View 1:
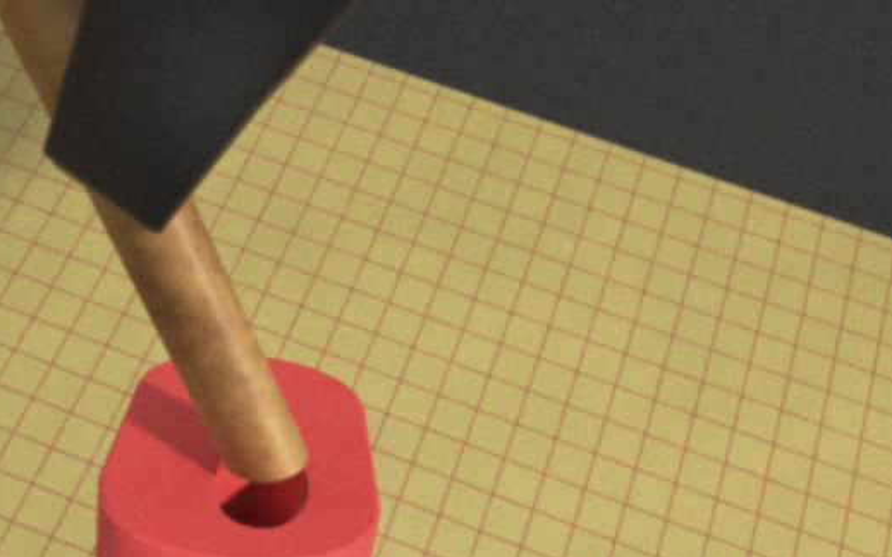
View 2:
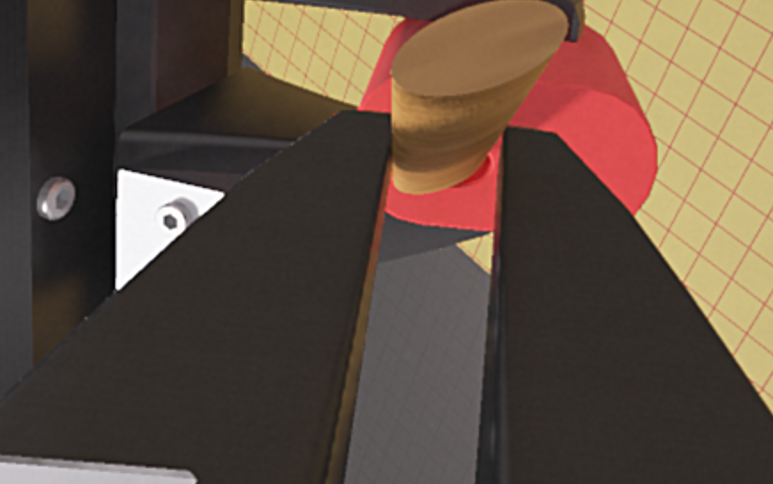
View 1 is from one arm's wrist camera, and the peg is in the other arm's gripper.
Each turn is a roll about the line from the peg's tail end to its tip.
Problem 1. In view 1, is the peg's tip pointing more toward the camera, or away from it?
away

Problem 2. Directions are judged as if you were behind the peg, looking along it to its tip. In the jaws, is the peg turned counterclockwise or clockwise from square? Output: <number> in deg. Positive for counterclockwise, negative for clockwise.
26

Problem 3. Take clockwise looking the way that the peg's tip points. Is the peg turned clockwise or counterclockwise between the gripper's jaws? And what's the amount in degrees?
26 deg counterclockwise
